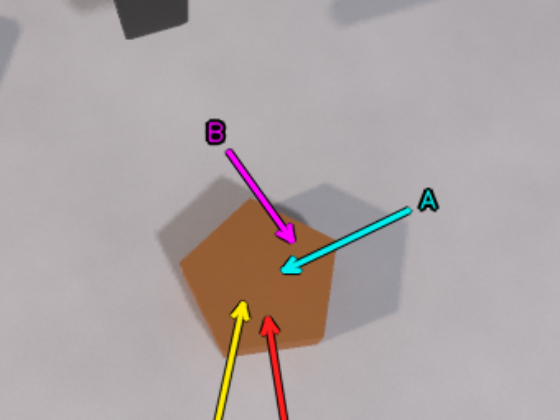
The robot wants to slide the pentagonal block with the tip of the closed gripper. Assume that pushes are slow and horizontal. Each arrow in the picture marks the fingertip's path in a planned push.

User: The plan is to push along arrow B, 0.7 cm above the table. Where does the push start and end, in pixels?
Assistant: From (228, 151) to (291, 240)

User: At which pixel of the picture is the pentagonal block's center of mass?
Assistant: (261, 282)

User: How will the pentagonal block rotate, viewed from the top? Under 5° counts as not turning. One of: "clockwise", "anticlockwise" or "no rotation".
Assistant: clockwise
